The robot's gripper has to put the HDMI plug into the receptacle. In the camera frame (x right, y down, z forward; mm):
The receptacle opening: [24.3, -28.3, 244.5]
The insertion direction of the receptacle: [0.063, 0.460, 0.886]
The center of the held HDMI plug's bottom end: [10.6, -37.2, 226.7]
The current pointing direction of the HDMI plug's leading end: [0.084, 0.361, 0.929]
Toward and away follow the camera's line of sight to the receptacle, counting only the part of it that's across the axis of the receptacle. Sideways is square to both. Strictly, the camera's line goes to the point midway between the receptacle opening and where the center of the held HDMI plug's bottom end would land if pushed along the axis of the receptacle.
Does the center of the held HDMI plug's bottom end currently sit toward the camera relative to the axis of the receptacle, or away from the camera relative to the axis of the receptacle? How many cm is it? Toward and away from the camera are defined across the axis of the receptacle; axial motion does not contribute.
toward, 0.08 cm
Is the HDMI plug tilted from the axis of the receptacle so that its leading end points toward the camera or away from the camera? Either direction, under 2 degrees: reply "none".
away
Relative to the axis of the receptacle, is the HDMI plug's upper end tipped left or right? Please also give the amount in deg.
left, 1 degree
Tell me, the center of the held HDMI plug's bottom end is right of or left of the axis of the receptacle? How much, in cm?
left, 1.24 cm
